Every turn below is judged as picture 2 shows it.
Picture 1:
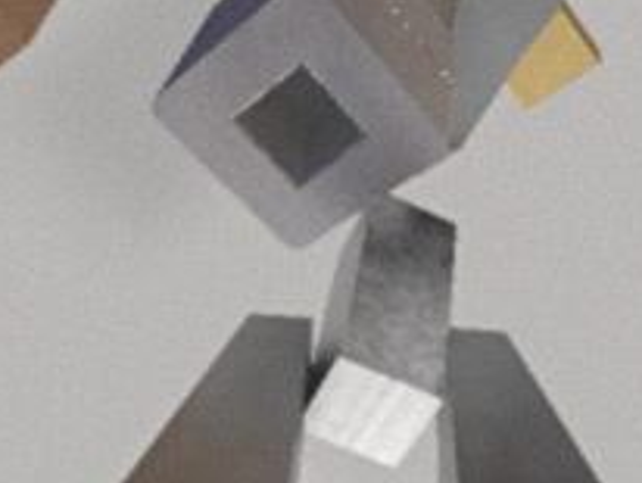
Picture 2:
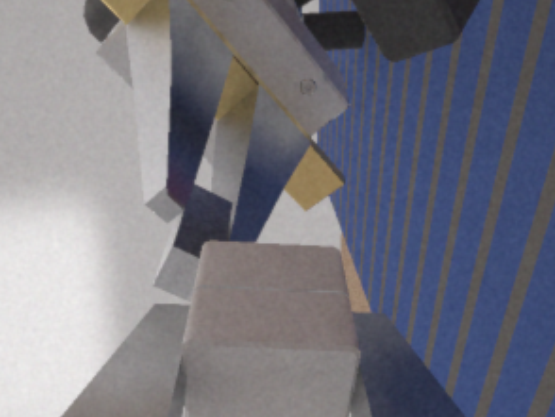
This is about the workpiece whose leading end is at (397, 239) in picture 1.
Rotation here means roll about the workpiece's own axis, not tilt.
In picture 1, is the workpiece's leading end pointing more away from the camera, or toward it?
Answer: away
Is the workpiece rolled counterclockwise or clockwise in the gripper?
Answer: counterclockwise
